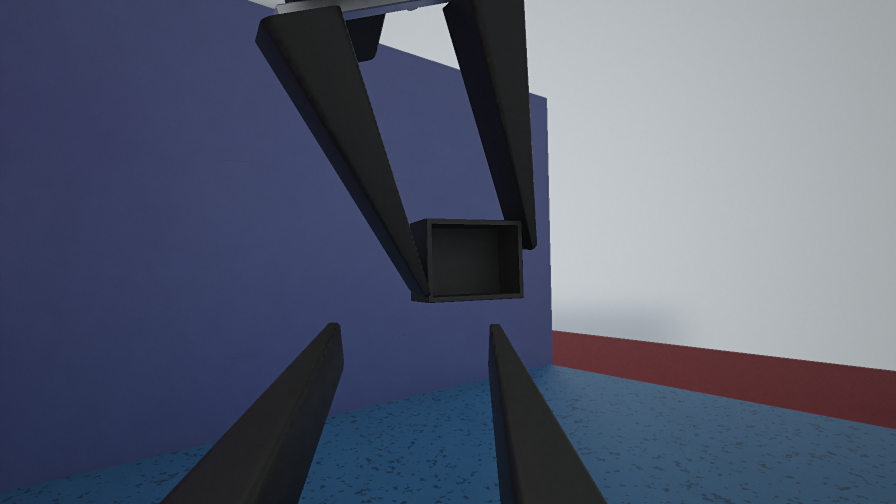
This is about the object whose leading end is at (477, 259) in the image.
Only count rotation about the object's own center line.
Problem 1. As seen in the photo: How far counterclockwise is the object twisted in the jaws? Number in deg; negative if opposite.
-20
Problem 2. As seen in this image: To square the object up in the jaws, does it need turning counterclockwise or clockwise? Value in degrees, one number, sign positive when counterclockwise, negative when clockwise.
+20
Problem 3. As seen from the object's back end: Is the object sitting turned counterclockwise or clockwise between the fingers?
Counterclockwise
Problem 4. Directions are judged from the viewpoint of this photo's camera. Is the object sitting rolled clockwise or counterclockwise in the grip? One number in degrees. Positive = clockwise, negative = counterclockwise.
+20
